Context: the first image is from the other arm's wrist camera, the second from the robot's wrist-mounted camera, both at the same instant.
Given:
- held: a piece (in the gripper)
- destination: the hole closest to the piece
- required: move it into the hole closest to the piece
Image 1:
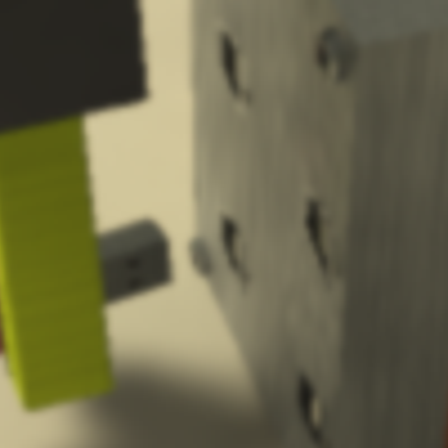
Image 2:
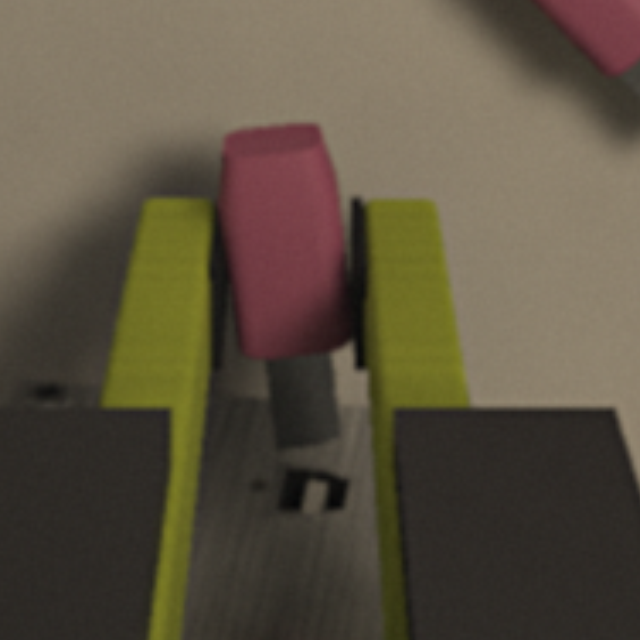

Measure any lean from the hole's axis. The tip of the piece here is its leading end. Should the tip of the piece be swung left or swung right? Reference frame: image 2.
It should be swung left.

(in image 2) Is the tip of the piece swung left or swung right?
It's swung right.

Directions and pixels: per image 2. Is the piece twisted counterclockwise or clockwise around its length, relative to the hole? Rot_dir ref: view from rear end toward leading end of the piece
counterclockwise

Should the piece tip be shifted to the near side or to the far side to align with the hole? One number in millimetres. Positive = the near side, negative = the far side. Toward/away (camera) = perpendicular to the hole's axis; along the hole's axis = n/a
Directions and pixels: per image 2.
-3.2

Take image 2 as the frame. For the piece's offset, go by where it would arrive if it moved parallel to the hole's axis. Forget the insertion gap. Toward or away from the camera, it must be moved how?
Away from the camera
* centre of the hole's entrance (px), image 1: [231, 244]
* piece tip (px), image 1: [161, 246]
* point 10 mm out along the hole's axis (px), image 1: [164, 260]
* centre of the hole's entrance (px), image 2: [314, 491]
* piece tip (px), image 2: [308, 429]
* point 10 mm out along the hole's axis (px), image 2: [314, 417]
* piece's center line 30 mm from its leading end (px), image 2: [277, 188]
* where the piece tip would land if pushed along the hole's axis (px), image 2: [308, 507]
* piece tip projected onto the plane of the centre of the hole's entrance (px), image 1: [232, 229]

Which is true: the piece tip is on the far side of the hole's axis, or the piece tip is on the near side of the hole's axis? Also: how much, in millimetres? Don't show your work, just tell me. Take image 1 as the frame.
near side, 2.5 mm

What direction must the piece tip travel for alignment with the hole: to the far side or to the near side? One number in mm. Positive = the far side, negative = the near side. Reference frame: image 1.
2.5
